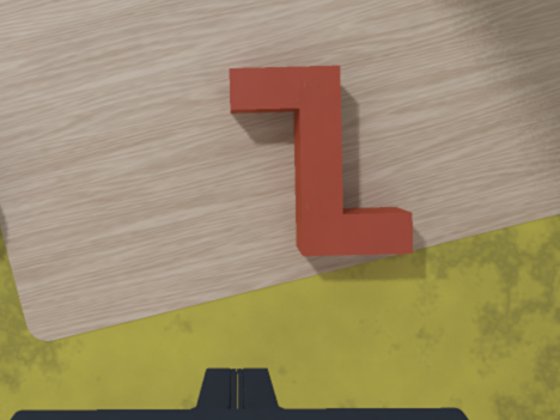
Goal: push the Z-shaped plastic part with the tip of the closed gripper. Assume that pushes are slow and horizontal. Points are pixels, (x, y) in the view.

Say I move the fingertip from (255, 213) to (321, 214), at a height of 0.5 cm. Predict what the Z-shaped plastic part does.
It slides, and turns counterclockwise by about 25° (seen from above).
